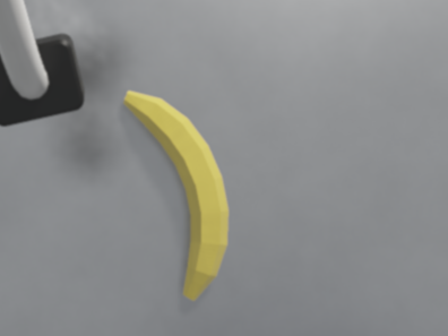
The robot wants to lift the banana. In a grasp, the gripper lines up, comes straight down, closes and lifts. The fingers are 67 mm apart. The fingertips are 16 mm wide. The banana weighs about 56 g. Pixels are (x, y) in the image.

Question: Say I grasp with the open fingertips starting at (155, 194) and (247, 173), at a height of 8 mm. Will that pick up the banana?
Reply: Yes
